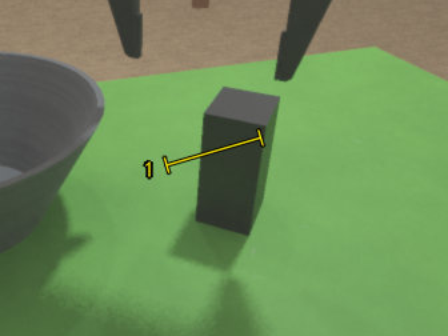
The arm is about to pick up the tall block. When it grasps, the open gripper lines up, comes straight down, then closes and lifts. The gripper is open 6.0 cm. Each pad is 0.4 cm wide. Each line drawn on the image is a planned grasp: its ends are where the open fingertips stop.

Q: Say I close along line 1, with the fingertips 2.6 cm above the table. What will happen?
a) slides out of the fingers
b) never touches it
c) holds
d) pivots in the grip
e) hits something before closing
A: a
